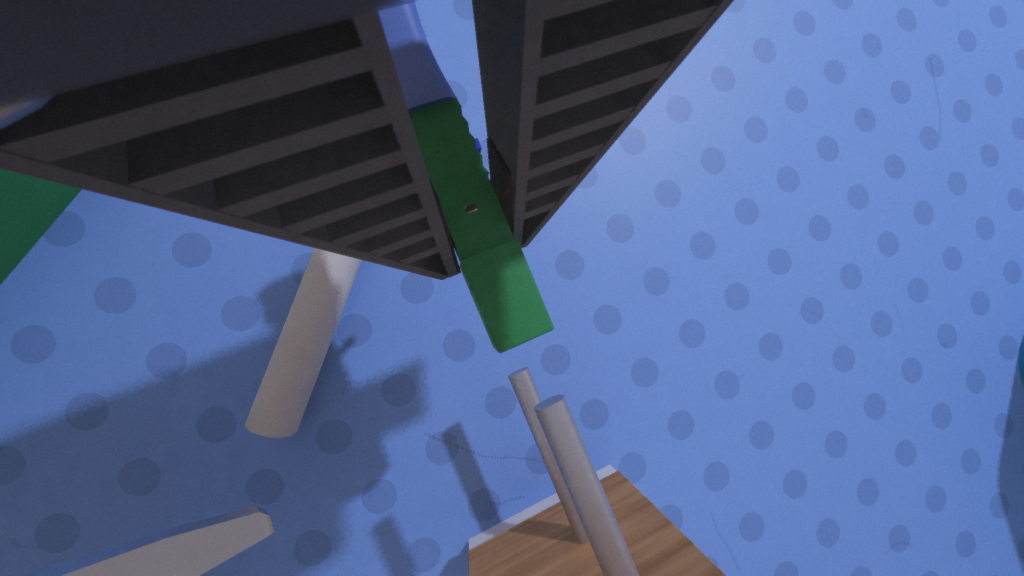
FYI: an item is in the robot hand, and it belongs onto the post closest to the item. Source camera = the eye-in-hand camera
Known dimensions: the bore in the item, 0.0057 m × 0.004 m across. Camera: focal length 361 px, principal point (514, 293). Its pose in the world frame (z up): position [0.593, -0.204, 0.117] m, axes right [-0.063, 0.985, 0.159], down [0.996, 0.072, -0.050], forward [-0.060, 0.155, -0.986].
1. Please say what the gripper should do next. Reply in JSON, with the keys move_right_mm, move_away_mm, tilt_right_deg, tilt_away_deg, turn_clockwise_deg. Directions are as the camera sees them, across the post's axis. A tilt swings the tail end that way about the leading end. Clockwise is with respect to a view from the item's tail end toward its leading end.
{"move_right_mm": 0.0, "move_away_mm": 0.0, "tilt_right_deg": 0, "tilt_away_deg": 0, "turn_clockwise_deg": 0}

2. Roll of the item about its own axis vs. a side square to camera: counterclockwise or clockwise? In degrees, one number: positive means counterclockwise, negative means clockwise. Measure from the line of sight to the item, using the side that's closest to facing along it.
8

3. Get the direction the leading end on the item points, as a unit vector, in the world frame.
[0.89, 0.45, 0.00]

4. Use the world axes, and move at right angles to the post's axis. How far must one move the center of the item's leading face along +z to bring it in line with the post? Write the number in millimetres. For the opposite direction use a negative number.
0.0

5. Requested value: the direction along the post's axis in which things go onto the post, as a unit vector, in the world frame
[0.89, 0.45, 0.00]

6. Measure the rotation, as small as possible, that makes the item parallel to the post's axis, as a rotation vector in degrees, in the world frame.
[0, 0, 0]

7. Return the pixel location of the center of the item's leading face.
(523, 339)

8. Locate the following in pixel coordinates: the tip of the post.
(549, 401)

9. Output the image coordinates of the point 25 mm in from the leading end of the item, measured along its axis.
(464, 198)

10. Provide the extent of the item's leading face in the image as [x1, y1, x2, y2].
[493, 327, 555, 354]

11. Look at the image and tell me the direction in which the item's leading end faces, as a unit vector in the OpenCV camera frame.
[0.38, 0.92, 0.02]

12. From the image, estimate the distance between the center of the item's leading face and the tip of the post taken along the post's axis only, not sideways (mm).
11.1

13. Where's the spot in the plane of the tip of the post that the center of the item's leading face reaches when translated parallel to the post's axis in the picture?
(549, 401)

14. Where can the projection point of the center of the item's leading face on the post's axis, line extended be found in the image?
(523, 339)

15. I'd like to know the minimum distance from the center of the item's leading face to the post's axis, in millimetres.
0.0
